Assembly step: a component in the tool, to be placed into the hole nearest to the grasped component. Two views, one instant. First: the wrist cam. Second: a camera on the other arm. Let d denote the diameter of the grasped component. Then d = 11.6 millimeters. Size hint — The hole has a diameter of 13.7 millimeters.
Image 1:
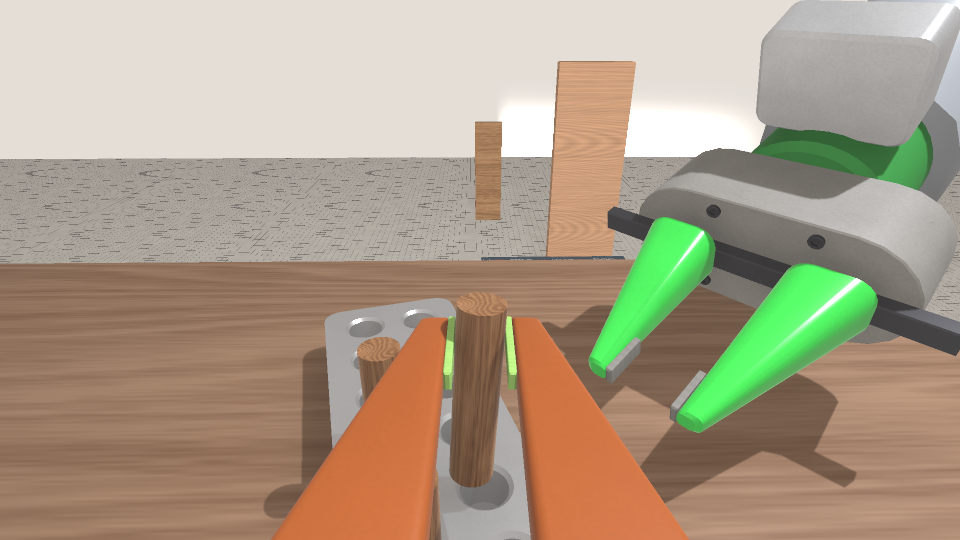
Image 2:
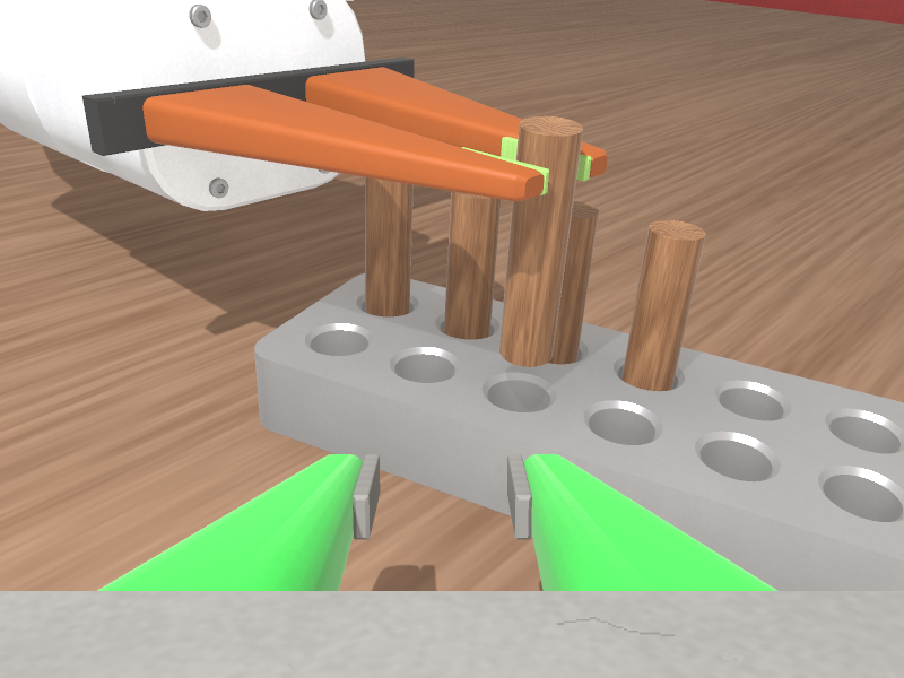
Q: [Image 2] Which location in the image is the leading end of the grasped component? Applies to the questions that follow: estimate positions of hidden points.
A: [526, 351]
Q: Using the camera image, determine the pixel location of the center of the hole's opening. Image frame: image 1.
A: [484, 485]
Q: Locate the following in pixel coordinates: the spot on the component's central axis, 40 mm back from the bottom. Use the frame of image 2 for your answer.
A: [545, 175]
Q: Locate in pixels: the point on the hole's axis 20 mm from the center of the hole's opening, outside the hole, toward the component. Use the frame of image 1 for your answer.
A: [484, 429]
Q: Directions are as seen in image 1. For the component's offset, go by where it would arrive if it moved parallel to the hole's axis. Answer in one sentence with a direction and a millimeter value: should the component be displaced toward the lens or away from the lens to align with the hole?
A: It should be displaced 1.9 mm away from the lens.
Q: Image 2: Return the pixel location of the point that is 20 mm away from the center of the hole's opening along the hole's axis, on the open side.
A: [528, 309]
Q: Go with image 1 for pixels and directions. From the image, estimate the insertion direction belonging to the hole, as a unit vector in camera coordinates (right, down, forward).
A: [0.00, 0.90, 0.44]
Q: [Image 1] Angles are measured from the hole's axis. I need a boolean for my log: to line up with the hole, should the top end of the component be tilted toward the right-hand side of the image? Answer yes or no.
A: no
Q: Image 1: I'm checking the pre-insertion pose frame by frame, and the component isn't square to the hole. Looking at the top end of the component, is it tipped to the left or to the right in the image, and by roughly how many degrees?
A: To the right, about 3°
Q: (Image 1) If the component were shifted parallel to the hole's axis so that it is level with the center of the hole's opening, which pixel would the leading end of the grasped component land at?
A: [471, 490]
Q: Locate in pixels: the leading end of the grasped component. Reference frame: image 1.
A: [471, 470]
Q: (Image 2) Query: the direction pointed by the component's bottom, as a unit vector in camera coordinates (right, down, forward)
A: [-0.04, 0.84, 0.54]
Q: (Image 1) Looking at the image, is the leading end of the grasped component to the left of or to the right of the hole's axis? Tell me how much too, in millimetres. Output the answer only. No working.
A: left, 3.6 mm
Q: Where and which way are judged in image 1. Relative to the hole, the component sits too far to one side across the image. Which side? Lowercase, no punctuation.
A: left
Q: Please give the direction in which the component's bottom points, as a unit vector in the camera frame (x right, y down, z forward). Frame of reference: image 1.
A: [-0.06, 0.92, 0.40]
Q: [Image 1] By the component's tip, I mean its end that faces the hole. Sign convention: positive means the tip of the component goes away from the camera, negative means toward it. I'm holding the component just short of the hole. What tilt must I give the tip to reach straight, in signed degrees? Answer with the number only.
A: 2
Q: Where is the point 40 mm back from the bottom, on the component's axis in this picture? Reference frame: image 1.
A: [479, 340]
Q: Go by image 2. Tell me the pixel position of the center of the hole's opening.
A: [519, 391]
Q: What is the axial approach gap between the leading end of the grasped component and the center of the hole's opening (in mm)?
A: 7.8 mm
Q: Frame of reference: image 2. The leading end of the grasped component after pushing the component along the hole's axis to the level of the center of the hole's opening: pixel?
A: [522, 382]
